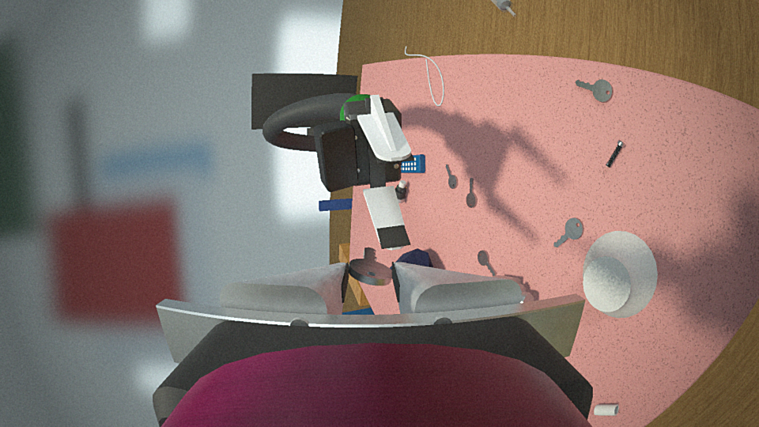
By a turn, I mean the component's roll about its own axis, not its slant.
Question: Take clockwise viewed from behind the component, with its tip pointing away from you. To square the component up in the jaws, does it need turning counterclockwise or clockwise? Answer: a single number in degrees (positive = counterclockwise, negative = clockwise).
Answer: 15

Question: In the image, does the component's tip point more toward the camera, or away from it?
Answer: away
